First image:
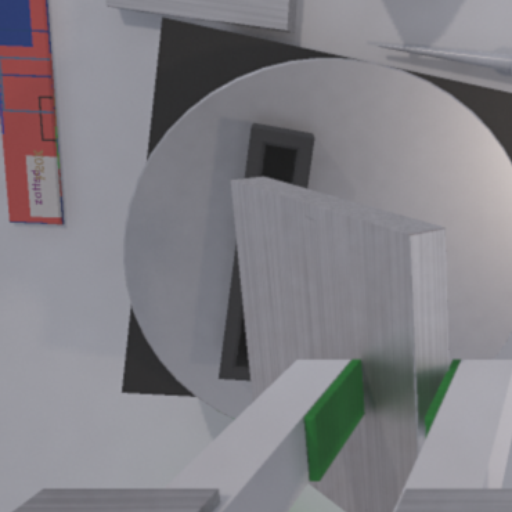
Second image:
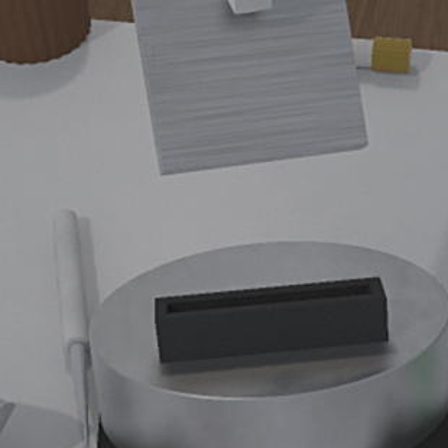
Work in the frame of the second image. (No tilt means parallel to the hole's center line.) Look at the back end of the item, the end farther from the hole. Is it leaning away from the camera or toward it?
Away
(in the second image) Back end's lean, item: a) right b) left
b
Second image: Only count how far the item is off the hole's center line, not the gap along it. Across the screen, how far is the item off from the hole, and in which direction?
2 mm to the right
